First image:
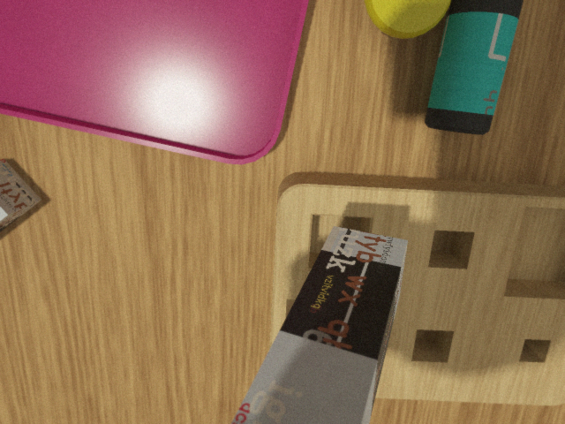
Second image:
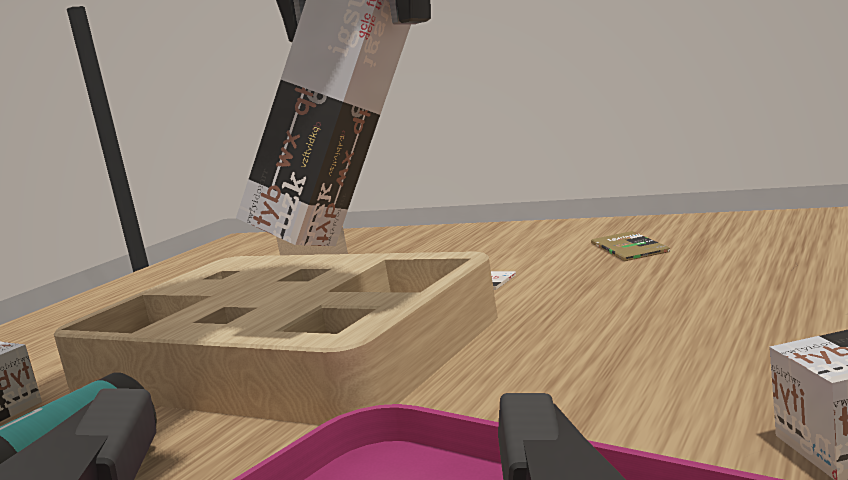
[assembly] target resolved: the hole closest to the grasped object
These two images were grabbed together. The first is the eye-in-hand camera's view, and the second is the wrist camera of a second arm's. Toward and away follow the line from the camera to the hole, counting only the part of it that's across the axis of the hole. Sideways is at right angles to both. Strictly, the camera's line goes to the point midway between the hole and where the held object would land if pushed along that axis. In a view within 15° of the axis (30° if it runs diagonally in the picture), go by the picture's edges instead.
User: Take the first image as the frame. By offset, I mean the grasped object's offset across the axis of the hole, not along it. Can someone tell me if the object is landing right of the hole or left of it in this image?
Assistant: It's landing right of it.
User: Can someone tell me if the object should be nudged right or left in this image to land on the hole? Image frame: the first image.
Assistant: It should be nudged left.
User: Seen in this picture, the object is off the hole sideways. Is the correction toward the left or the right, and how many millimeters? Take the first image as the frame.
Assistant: Toward the left, 8.1 mm
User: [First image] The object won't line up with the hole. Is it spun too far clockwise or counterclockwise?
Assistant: It's spun 3° too far counterclockwise.
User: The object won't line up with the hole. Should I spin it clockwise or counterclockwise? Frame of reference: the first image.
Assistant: Spin it 3° clockwise.
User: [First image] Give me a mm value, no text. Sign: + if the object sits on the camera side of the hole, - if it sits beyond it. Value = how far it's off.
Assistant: 4.6
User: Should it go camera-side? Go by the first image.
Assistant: No.
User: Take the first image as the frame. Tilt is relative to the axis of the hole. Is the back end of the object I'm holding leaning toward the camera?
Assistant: No.
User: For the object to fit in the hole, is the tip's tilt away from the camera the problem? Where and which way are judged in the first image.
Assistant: No
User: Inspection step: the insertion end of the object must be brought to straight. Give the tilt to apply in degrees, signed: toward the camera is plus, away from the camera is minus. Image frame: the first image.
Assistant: -7°
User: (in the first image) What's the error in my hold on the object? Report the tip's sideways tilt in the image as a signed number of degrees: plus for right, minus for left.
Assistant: 28°
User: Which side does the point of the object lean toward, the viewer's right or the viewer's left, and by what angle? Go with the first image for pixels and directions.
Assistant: The viewer's right, 28°
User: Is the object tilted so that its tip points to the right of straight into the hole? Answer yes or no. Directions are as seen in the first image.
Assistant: yes
